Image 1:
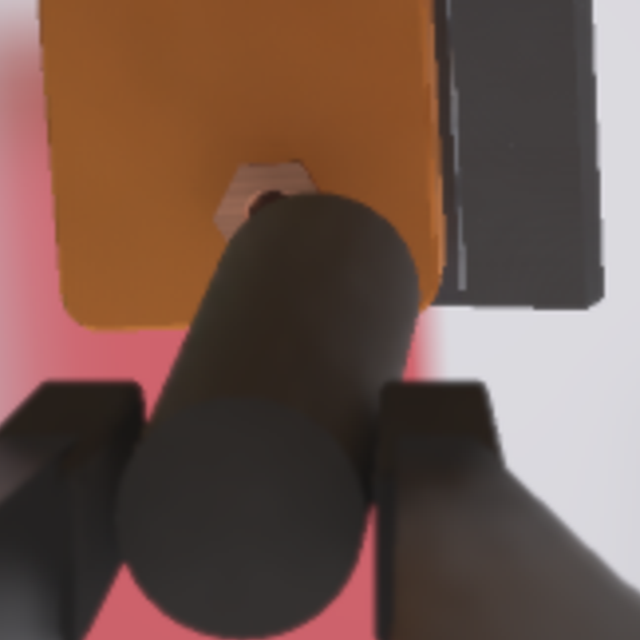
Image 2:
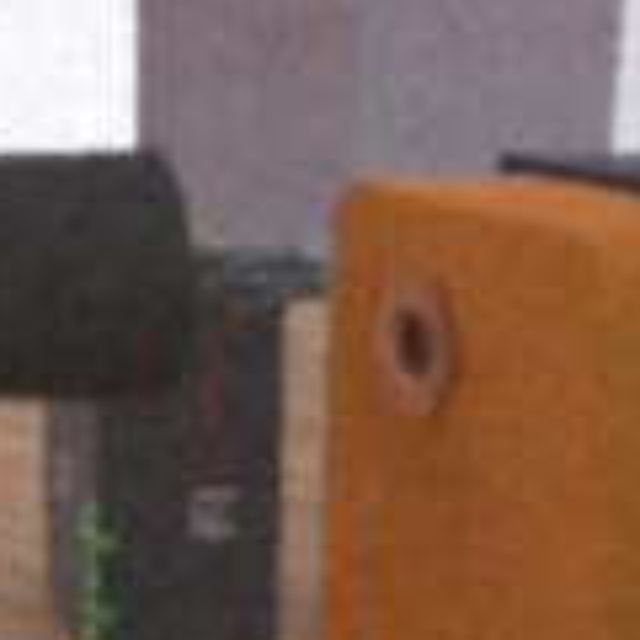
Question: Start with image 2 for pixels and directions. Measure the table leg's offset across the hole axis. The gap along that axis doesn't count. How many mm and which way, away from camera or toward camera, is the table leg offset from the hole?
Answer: 5.9 mm away from the camera.
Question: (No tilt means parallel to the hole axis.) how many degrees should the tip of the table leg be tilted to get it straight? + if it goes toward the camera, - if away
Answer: -3°
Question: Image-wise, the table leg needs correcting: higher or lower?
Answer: Lower
